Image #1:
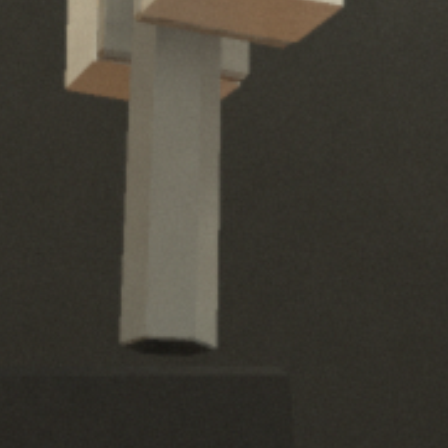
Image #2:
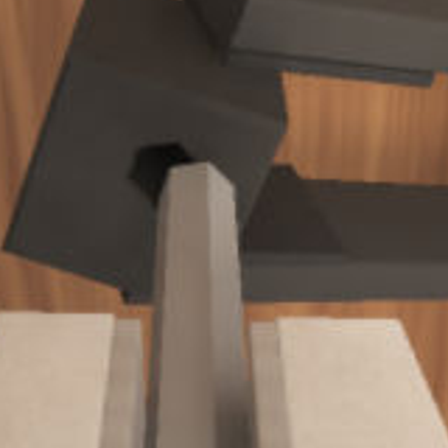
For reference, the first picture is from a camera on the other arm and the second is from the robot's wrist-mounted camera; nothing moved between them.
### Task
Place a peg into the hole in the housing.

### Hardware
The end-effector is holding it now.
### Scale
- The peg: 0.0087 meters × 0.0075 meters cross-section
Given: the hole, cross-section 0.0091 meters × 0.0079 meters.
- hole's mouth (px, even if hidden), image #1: (152,387)
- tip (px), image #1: (168,347)
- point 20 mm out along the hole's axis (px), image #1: (148,176)
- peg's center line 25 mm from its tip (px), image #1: (175,85)
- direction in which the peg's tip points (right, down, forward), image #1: [-0.05, 0.92, -0.38]
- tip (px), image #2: (196,191)
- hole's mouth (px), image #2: (164,175)
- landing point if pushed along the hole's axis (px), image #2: (196,175)
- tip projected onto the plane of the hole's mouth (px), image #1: (168,380)
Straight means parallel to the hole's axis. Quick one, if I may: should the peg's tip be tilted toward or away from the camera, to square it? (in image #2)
Toward
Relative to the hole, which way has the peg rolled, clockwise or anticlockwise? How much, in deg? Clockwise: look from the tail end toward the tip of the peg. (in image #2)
anticlockwise, 1 deg
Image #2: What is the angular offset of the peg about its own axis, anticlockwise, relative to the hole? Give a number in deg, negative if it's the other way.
+1
